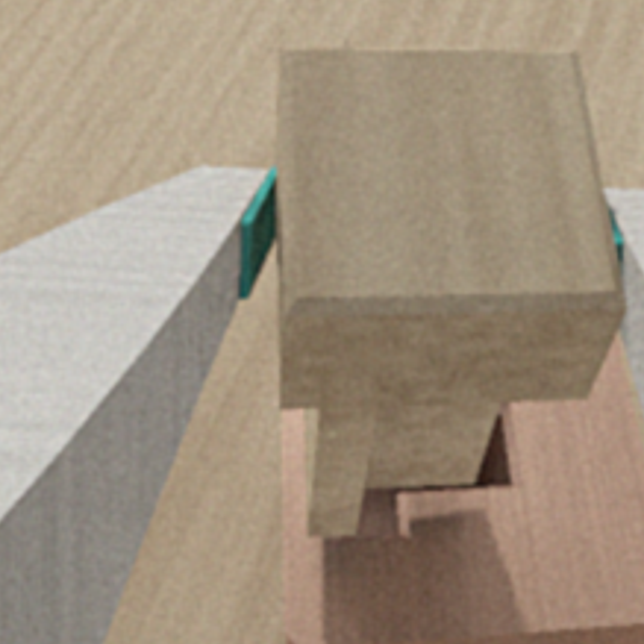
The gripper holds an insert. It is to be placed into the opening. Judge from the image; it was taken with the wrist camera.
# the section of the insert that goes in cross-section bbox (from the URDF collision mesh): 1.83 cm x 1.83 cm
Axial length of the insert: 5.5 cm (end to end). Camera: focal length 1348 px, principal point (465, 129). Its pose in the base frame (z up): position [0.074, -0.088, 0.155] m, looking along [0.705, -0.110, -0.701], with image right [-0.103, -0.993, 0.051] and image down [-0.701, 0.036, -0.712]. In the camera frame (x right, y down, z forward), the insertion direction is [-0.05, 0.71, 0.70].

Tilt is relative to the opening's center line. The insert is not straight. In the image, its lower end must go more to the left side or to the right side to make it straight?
right

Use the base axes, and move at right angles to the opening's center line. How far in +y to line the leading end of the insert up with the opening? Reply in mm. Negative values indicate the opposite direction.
-4

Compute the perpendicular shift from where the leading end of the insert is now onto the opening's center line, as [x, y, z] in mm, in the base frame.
[3.5, -4.4, 0.0]

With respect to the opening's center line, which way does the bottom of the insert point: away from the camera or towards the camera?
away

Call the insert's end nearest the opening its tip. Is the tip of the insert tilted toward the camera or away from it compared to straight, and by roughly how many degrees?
Away from the camera, 8°

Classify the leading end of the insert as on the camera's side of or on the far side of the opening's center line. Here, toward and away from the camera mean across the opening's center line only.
camera's side

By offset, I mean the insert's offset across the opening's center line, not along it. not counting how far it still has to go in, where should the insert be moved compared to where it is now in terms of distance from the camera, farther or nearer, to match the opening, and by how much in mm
farther, 4 mm

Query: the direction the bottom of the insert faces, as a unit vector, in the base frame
[0.14, 0.06, -0.99]

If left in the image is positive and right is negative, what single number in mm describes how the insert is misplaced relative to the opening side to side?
+4 mm

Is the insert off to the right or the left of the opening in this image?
The left
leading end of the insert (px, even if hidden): (387, 454)
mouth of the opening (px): (422, 450)
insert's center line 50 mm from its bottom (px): (438, 199)
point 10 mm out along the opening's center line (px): (425, 400)
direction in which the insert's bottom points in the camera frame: [-0.13, 0.61, 0.78]
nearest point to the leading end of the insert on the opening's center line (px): (424, 425)
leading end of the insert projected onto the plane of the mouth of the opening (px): (387, 479)
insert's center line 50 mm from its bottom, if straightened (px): (394, 134)
